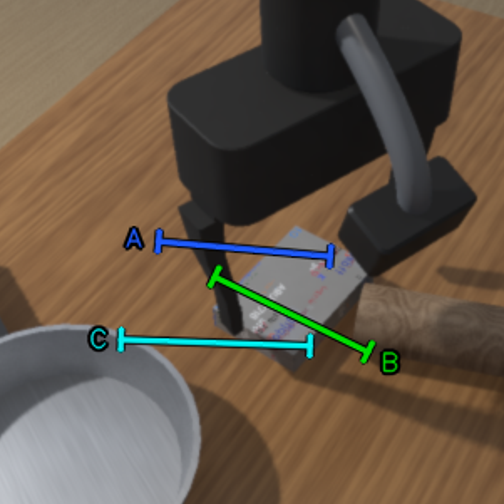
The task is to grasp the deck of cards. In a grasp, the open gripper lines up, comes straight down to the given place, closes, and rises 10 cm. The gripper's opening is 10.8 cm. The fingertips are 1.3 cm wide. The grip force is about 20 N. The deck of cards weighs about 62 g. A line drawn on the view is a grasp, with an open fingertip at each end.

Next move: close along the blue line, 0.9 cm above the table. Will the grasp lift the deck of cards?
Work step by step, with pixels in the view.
Open fingertips: [158, 241] and [330, 256]
Way in: a finger hits the deck of cards at [329, 256].
Answer: No.
